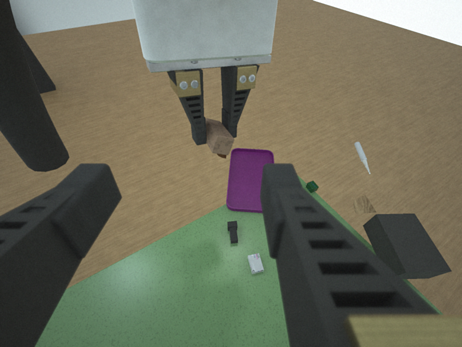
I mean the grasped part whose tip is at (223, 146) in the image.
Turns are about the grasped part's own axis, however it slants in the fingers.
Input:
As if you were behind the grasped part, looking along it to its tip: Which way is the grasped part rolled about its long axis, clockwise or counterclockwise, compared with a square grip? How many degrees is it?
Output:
Counterclockwise, 21 deg
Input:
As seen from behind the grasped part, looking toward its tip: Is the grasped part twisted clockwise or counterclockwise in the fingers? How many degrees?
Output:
Counterclockwise, 21 deg
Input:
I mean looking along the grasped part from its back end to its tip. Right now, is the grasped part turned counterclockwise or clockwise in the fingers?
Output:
Counterclockwise
